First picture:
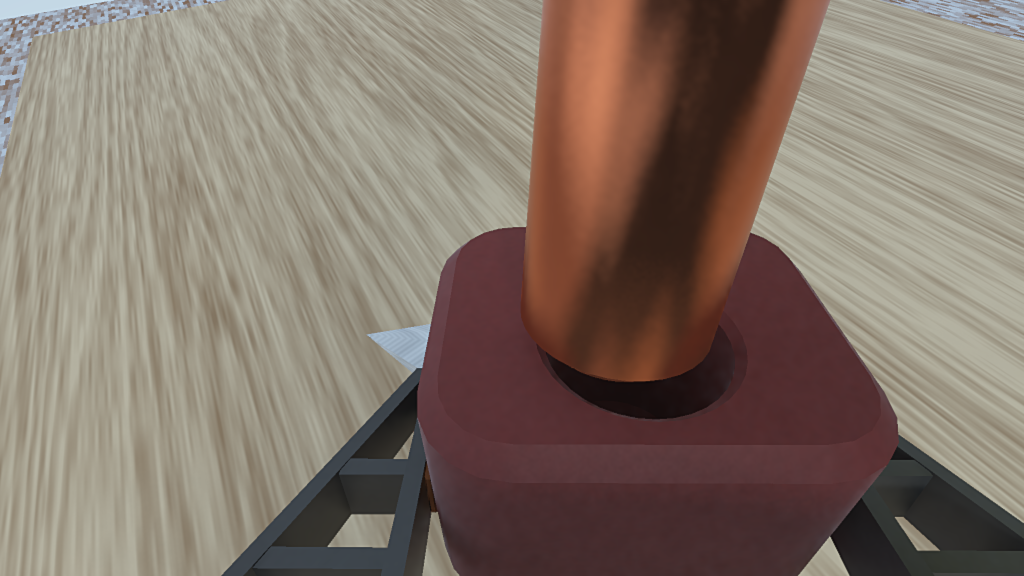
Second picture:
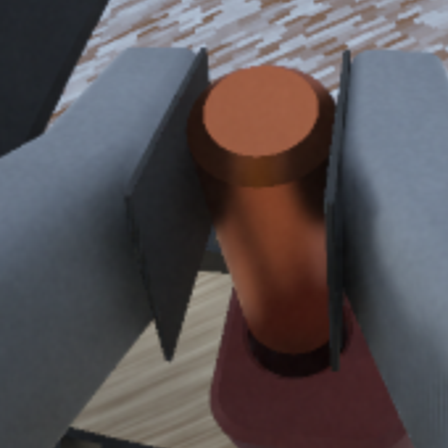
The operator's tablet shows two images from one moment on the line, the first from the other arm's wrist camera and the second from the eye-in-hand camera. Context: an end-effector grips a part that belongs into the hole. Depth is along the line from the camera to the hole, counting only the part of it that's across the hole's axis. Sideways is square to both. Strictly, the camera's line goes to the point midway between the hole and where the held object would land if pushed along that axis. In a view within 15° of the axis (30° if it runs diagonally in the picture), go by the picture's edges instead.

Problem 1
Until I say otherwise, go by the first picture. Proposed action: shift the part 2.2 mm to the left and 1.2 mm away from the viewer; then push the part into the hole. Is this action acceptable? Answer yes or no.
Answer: No. That move goes the wrong way. Swing the part's back end 2.1 deg to the left and 6.4 deg toward the viewer, pivoting on its tip. Move the part 2.2 mm to the right and 1.2 mm away from the viewer. Then slide it straight in.
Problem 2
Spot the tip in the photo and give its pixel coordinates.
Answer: (610, 334)
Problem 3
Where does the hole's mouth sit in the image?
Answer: (638, 335)
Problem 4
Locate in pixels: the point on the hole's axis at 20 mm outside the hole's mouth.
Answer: (687, 83)
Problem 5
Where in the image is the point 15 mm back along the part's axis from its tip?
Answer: (647, 150)
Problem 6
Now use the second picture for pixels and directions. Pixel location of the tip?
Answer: (294, 312)
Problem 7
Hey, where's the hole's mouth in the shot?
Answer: (297, 329)
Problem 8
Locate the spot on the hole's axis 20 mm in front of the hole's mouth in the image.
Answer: (272, 261)
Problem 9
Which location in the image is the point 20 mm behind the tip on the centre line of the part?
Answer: (283, 252)
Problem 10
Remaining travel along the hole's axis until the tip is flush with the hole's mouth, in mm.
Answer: 0.7 mm
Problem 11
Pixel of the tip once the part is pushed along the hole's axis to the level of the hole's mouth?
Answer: (295, 314)
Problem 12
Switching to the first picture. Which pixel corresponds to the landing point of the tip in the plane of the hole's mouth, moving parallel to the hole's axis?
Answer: (609, 341)
